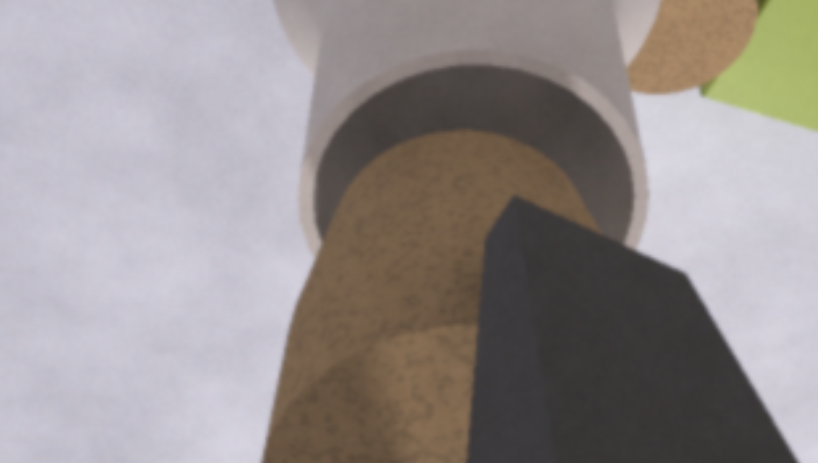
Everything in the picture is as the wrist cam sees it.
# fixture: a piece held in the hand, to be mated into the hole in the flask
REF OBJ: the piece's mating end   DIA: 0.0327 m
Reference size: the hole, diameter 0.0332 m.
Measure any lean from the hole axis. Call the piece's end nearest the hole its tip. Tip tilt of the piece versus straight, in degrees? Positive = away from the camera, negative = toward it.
+3°
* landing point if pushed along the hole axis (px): (460, 225)
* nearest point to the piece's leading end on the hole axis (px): (474, 230)
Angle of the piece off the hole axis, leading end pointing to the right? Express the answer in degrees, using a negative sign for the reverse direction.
-1
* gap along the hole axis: 4 mm
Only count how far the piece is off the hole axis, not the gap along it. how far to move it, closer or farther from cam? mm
closer, 2 mm
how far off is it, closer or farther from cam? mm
farther, 2 mm
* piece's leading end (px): (460, 245)
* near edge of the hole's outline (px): (471, 64)
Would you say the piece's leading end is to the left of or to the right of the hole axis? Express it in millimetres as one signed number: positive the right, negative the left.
-1
